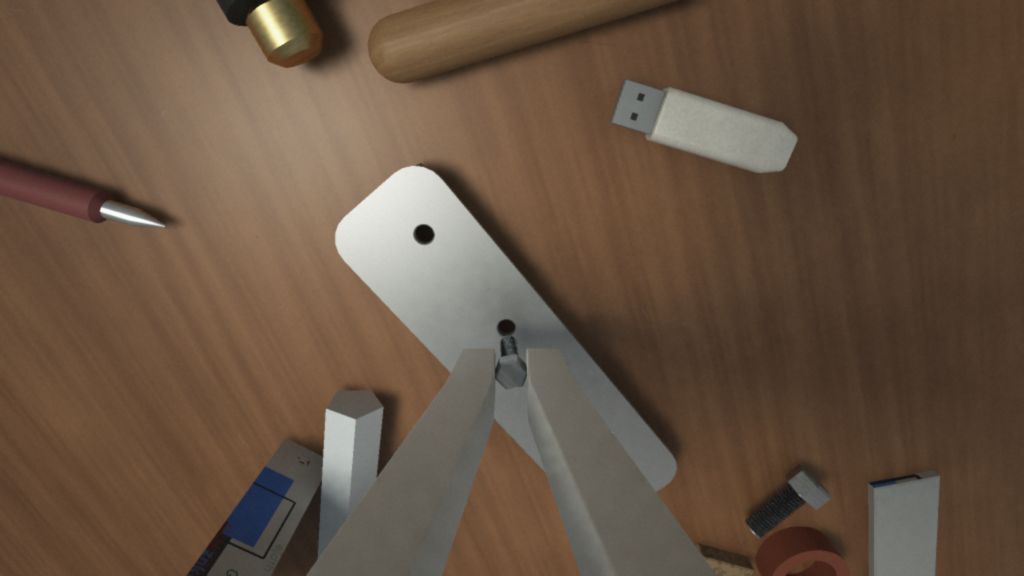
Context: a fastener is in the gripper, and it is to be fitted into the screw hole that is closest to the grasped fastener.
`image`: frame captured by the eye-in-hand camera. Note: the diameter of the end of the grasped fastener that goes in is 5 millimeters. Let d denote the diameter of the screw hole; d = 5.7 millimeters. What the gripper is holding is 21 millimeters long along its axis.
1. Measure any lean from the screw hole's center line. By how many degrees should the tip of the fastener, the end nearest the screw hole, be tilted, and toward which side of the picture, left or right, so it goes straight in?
2° to the right
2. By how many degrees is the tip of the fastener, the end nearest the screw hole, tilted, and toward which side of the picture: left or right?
2° to the left
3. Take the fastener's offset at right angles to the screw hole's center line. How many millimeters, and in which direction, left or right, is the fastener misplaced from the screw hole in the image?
1 mm, right
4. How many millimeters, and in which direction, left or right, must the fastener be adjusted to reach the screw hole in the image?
1 mm, left
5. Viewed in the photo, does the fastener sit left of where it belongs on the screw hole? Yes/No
No
